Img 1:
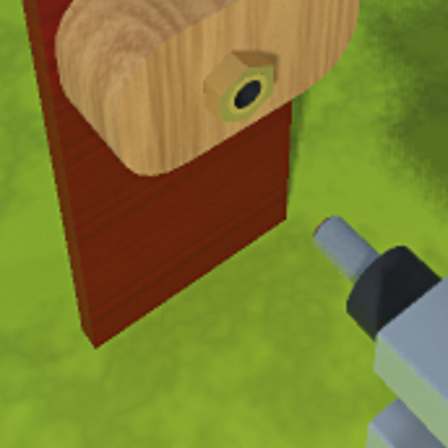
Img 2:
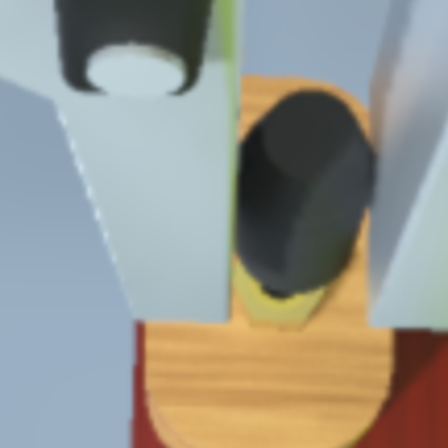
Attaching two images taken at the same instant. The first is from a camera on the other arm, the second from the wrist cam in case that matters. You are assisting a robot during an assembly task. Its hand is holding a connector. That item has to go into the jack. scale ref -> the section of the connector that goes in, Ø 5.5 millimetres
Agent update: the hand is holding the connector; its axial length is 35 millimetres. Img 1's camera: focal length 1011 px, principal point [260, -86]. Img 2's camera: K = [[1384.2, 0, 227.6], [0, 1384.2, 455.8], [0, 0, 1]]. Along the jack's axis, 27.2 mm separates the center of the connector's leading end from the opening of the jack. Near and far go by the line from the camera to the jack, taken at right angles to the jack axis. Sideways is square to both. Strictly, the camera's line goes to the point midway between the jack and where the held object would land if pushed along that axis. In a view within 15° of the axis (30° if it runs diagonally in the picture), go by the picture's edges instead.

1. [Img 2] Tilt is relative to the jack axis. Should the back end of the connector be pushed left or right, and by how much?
Right, 2°
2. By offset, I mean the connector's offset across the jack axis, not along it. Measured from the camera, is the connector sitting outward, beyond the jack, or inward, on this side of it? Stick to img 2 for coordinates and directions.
Inward
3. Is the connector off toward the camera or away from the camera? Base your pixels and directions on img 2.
toward the camera
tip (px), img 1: [324, 228]
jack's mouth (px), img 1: [247, 94]
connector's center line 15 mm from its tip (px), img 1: [400, 302]
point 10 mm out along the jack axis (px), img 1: [287, 132]
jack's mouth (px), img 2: [280, 278]
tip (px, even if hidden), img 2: [288, 270]
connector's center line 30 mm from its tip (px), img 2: [307, 157]
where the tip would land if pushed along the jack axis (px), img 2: [268, 337]
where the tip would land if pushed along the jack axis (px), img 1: [209, 110]
